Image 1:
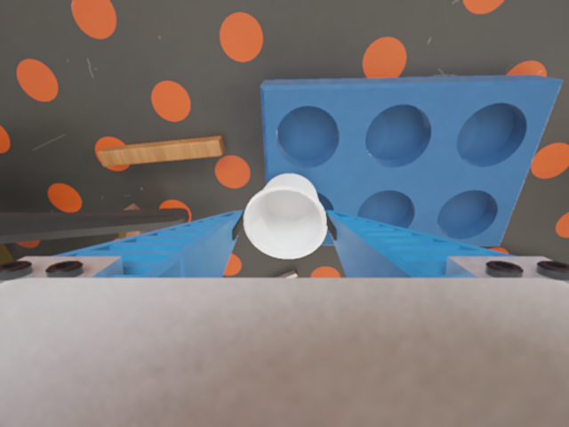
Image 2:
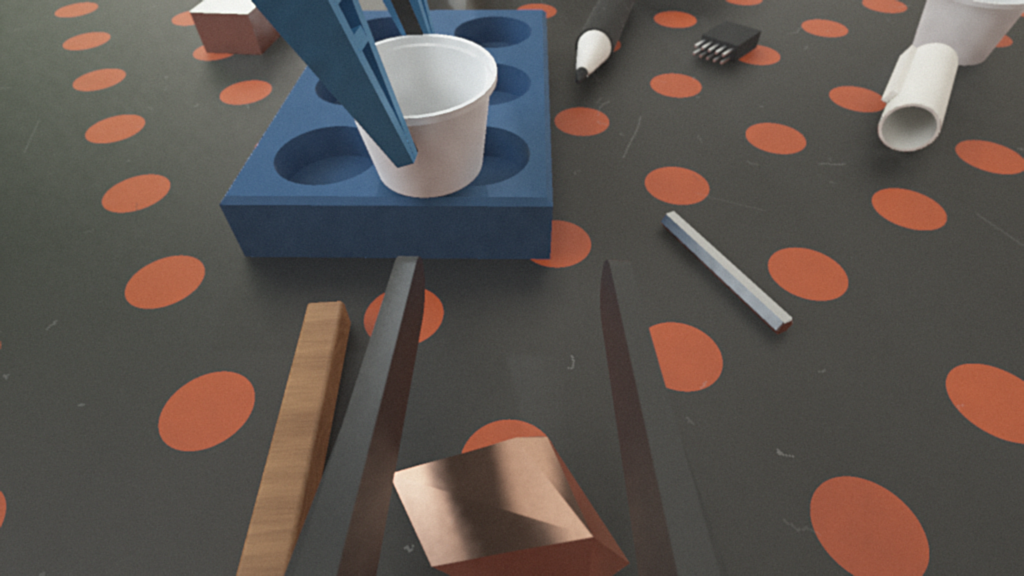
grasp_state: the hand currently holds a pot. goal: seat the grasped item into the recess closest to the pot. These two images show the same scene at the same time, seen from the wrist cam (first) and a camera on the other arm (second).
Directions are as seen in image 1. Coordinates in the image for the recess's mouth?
(306, 215)
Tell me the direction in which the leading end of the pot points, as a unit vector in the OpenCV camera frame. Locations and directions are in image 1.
[0.11, -0.50, 0.86]
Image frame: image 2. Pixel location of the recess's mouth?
(476, 154)
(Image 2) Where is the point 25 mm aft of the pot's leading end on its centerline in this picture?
(417, 83)
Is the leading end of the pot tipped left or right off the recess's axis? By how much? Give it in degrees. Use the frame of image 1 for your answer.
right, 3.5°
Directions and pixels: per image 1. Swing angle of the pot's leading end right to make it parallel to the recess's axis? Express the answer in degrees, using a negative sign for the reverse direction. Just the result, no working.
-3.5
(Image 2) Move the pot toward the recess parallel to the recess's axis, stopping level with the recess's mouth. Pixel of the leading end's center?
(431, 171)
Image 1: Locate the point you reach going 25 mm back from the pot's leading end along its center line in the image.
(285, 222)
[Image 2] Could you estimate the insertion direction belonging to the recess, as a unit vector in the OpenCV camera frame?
[0.02, 0.69, 0.72]
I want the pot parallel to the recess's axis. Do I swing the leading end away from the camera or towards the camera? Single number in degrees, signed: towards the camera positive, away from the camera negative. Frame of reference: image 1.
0.0
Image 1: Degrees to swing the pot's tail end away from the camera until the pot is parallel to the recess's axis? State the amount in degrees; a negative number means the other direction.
0.0
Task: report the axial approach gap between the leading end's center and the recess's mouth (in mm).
3 mm
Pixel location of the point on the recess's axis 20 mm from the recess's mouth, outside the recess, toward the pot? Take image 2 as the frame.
(472, 91)
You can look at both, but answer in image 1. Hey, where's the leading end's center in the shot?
(290, 198)
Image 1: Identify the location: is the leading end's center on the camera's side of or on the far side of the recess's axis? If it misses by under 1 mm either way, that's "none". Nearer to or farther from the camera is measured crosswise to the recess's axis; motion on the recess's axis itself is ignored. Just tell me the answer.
camera's side
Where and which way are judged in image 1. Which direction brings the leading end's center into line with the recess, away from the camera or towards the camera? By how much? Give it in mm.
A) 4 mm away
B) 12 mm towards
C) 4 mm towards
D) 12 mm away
D
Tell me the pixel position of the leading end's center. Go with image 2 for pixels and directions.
(430, 163)
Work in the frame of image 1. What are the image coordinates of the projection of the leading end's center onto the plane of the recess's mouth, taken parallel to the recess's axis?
(290, 196)
